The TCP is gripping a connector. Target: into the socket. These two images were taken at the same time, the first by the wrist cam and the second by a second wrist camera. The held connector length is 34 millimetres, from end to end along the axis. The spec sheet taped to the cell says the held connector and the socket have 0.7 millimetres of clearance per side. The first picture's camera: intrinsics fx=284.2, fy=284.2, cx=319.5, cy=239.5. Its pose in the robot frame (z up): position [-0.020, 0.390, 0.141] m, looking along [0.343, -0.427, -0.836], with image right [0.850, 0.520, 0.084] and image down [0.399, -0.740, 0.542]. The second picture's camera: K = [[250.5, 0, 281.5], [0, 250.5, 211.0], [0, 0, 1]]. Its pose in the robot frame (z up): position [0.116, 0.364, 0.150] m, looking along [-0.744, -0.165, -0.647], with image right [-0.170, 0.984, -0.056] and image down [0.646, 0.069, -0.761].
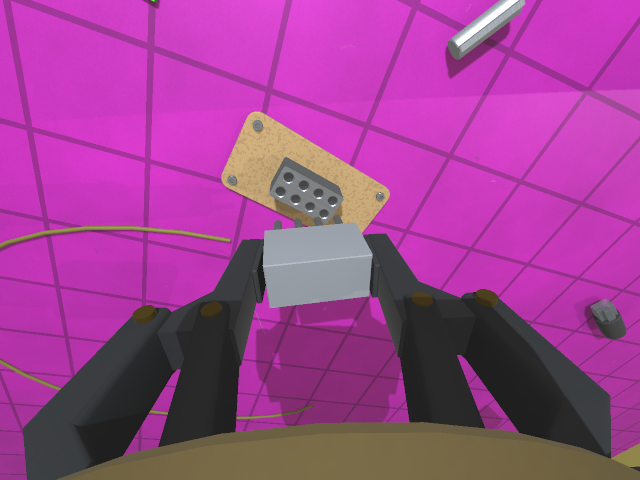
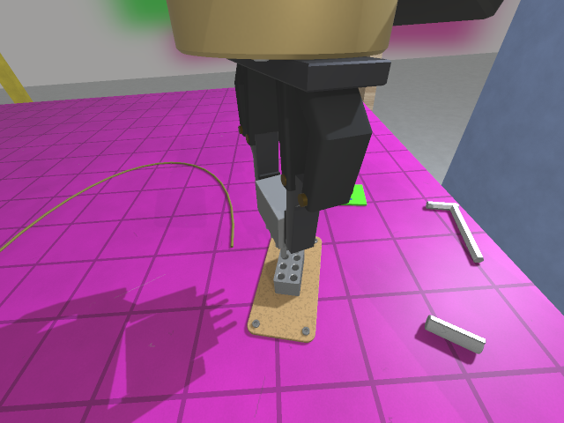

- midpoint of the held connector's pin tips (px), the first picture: (308, 229)
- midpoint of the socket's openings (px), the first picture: (307, 196)
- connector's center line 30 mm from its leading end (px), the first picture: (317, 273)
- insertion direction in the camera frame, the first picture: [-0.08, -0.54, 0.84]
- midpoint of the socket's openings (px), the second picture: (289, 261)
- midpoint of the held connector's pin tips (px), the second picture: (281, 238)
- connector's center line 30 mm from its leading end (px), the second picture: (281, 200)
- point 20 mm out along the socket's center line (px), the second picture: (288, 241)
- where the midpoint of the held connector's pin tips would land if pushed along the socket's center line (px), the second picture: (283, 263)
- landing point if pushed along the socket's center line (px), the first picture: (305, 204)
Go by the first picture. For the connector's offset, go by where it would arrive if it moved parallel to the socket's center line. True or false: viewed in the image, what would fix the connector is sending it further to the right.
True
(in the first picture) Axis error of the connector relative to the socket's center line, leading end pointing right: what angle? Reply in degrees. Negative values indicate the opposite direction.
-3.3
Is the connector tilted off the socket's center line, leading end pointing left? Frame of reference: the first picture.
yes
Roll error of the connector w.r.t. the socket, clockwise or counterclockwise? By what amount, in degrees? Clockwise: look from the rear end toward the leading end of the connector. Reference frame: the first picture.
counterclockwise, 32.9 degrees
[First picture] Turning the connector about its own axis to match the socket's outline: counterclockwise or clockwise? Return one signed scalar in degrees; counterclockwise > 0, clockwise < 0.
-32.9
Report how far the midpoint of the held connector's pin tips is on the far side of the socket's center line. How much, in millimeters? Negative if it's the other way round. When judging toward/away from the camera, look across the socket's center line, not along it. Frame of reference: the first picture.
4.2
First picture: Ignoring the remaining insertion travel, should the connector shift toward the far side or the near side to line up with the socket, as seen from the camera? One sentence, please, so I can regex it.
It should shift toward the near side.
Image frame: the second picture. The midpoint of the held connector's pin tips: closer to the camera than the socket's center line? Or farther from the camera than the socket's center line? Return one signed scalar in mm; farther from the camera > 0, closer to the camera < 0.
-0.8
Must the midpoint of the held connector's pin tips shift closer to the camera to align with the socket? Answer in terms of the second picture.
no
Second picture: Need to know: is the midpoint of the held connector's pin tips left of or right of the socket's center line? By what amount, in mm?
left, 4.2 mm
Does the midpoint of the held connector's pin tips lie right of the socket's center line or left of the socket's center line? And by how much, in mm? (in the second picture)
left, 4.2 mm
